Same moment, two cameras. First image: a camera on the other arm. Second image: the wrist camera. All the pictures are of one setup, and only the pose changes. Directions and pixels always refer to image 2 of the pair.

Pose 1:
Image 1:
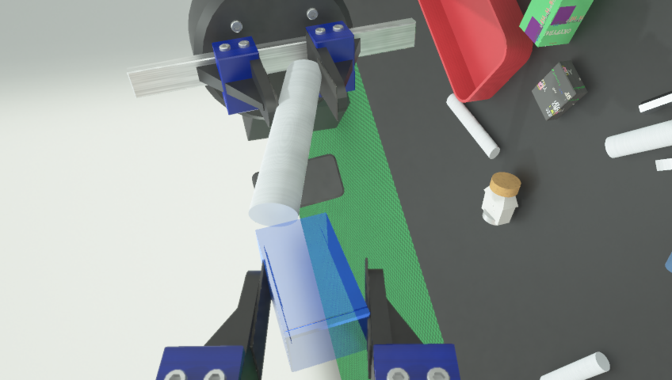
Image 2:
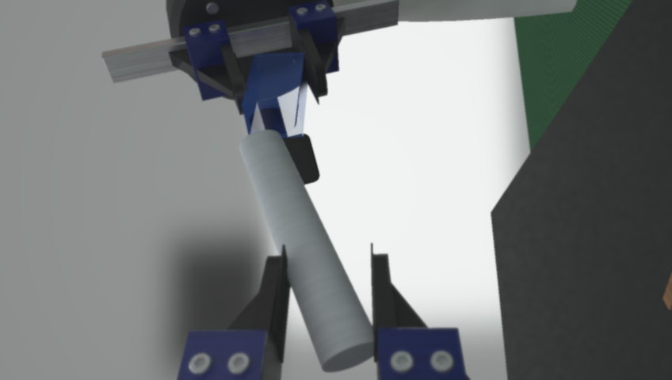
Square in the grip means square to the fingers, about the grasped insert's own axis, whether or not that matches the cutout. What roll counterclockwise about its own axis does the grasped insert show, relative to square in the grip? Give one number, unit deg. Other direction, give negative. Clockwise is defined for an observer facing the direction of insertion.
0.4
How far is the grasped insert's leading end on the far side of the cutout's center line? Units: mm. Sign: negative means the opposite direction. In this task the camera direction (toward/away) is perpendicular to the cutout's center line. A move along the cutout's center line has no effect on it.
1
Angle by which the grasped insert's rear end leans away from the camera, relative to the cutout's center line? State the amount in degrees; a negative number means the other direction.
-6.1
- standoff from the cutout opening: 12 mm

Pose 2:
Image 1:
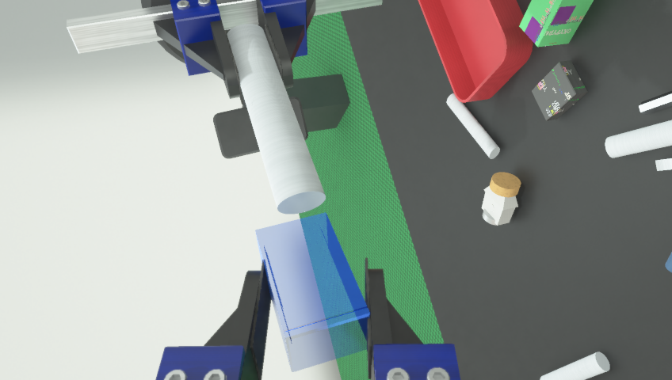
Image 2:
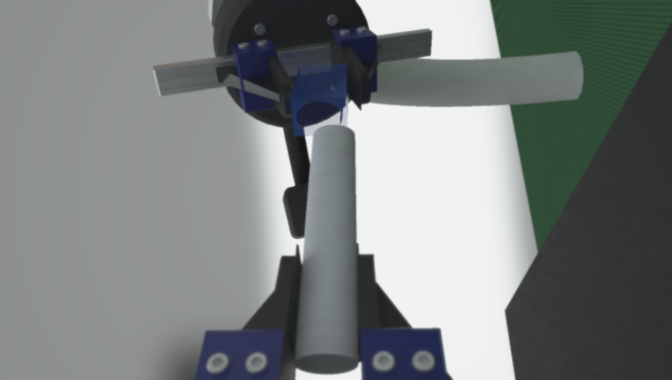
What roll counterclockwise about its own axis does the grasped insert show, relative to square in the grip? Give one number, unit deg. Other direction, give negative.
0.0
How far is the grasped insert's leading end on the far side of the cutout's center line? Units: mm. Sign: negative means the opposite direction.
1
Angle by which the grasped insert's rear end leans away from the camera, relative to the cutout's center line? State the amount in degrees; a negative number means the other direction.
10.7
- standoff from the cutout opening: 12 mm

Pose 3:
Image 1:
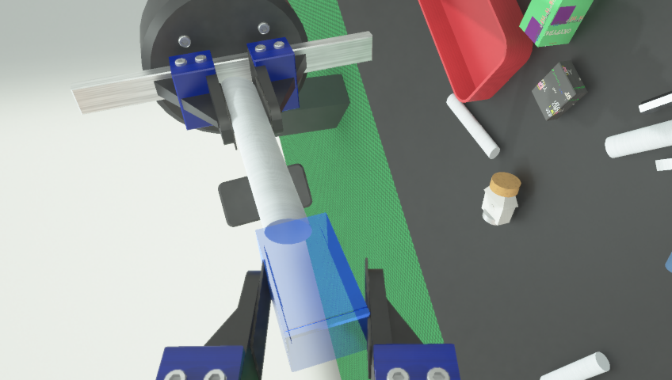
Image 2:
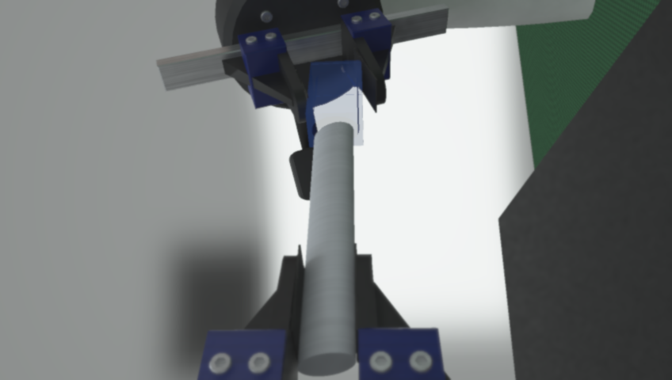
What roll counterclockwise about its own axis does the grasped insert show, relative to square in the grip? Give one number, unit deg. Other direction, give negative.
30.4
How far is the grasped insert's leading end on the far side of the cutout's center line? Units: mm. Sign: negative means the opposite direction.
-2
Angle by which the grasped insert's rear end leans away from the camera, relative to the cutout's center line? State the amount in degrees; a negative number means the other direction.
0.0
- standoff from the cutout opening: 5 mm

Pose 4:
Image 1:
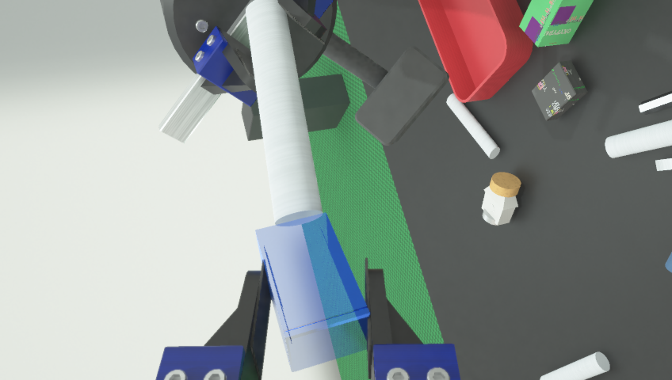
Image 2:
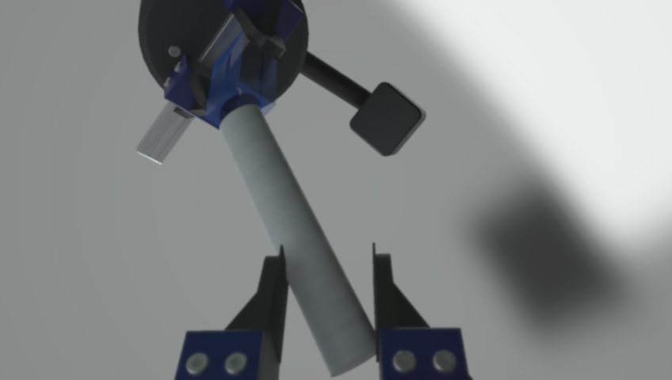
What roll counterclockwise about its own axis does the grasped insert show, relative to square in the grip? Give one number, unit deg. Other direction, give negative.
20.6
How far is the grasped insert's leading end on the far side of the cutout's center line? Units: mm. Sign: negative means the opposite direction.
-5
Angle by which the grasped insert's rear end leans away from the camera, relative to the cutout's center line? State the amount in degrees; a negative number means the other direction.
6.2
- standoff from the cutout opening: 10 mm

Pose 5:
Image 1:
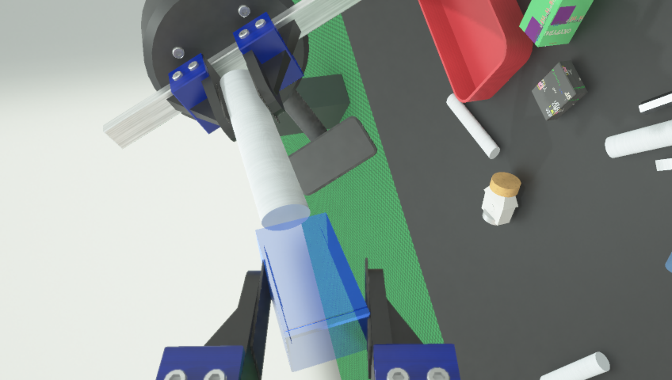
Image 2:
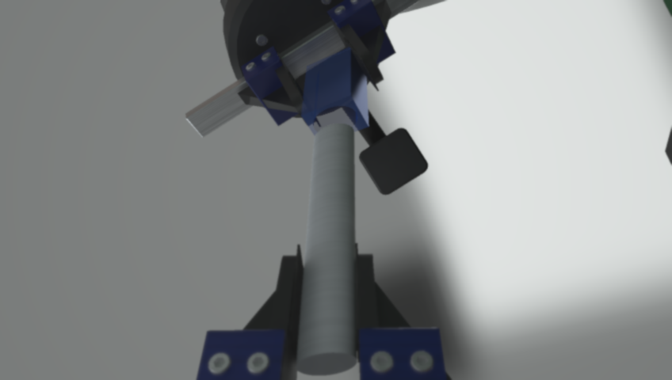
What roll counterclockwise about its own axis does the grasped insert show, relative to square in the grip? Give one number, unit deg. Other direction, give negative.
23.8
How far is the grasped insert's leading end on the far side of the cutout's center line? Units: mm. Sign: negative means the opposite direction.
-1
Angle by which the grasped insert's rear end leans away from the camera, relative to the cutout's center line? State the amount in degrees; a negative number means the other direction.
0.0
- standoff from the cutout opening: 10 mm

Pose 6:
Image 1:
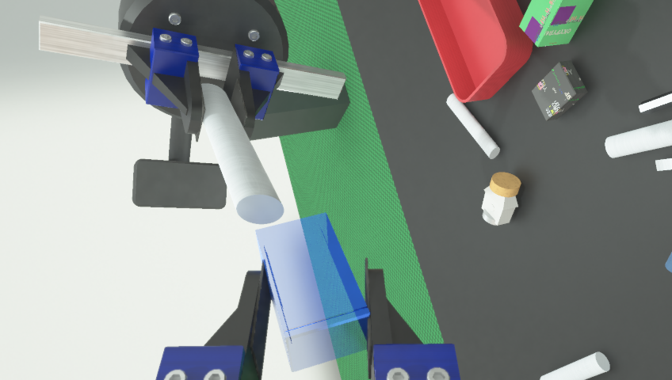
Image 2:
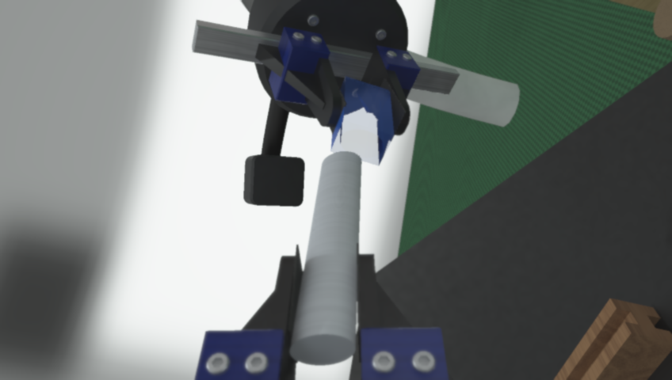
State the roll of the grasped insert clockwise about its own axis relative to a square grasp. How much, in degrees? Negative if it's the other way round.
-11.7
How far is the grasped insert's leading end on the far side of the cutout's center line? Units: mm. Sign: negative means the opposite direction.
1
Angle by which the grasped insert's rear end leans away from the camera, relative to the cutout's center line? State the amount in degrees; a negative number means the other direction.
-7.2
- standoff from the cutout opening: 12 mm
